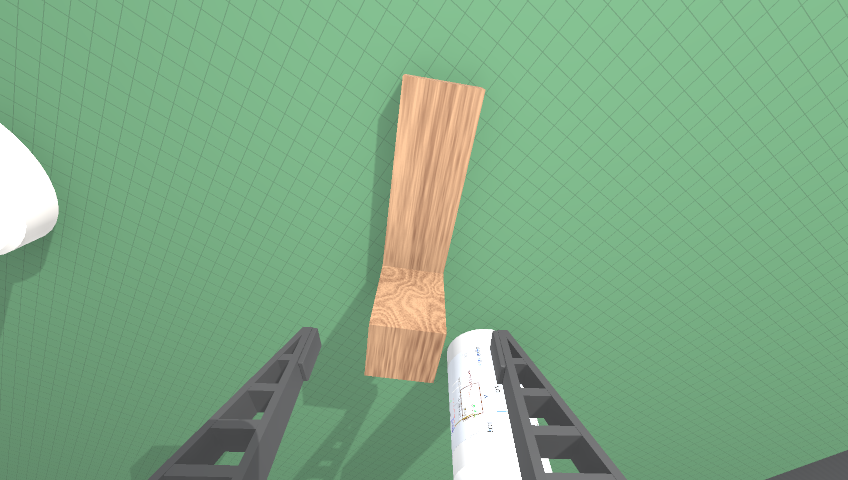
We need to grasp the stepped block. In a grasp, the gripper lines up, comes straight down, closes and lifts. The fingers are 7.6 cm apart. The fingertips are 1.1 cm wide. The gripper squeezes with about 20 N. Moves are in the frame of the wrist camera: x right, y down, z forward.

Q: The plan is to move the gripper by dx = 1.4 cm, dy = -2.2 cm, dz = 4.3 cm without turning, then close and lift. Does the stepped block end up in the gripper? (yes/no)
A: yes

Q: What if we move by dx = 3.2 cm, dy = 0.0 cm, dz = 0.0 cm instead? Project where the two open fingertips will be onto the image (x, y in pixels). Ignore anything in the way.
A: (390, 336) and (562, 339)

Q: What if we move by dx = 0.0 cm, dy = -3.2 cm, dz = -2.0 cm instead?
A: (302, 268) and (502, 271)
